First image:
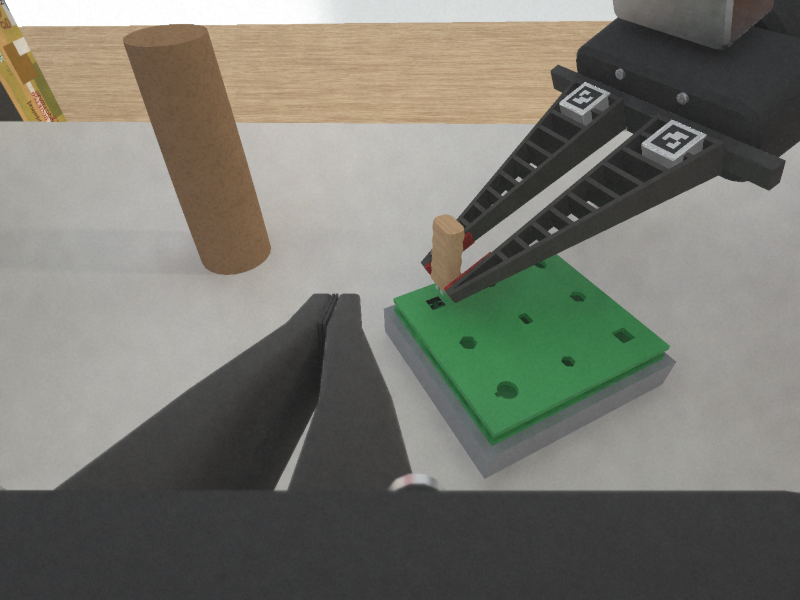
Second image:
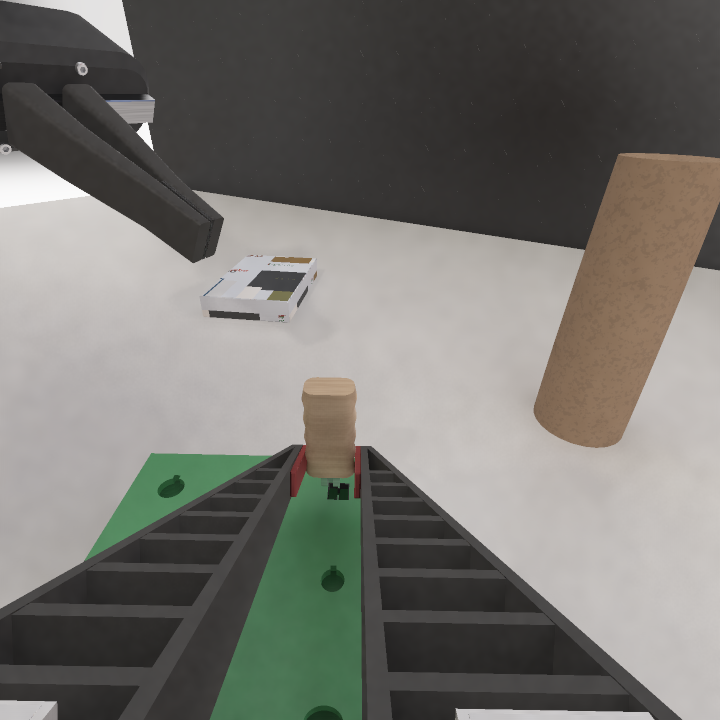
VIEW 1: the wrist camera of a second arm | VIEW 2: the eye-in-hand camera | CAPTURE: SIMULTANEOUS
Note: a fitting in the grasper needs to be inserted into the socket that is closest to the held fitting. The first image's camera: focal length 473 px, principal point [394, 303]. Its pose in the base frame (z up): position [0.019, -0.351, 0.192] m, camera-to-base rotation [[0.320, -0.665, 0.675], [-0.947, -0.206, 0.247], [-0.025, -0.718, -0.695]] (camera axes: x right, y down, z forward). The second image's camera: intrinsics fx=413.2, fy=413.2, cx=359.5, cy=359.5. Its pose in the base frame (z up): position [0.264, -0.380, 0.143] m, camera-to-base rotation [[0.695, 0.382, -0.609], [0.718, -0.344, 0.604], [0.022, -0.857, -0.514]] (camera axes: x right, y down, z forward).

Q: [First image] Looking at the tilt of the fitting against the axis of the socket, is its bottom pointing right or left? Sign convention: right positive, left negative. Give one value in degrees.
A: 0
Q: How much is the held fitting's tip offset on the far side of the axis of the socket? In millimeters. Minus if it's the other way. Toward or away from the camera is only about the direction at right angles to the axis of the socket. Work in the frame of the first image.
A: -0.1
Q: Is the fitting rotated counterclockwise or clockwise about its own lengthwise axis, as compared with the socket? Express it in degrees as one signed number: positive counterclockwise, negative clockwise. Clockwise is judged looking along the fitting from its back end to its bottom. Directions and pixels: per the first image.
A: 0
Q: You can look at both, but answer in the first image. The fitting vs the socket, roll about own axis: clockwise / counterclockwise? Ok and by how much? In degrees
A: 0°
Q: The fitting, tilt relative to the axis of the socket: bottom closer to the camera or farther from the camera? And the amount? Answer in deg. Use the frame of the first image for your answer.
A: 0°
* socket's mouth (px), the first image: [435, 303]
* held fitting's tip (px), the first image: [444, 290]
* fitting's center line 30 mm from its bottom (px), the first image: [447, 240]
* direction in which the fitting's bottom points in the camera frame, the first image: [0.02, 0.72, 0.70]
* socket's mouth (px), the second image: [338, 491]
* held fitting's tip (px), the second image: [331, 480]
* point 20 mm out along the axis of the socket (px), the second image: [338, 449]
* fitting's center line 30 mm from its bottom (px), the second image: [329, 410]
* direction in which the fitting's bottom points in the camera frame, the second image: [-0.02, 0.86, 0.51]
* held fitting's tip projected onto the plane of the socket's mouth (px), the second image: [331, 498]
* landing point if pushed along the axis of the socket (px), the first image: [443, 303]
